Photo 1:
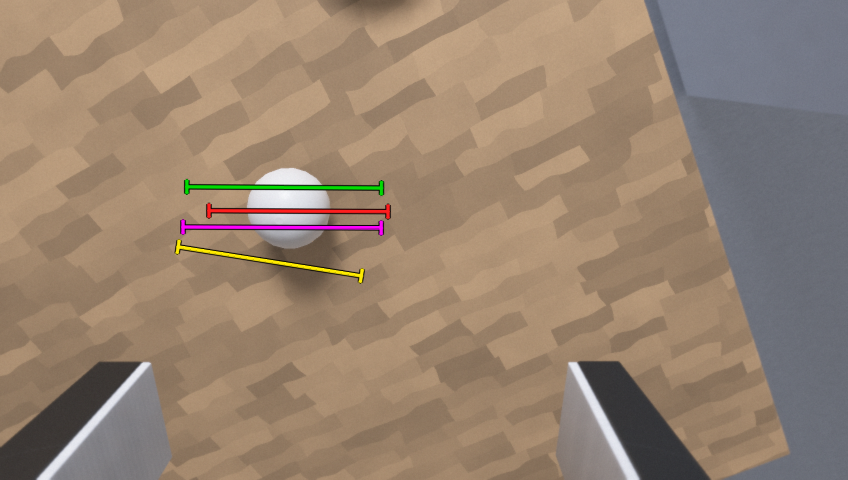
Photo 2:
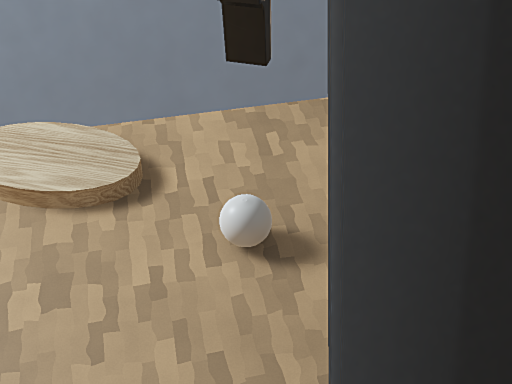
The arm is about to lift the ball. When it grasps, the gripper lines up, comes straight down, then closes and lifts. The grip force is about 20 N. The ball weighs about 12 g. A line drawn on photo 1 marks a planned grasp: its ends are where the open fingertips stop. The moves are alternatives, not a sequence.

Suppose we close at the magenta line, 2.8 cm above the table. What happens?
It slips out of the fingers as they lift.

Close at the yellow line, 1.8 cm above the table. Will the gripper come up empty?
Yes
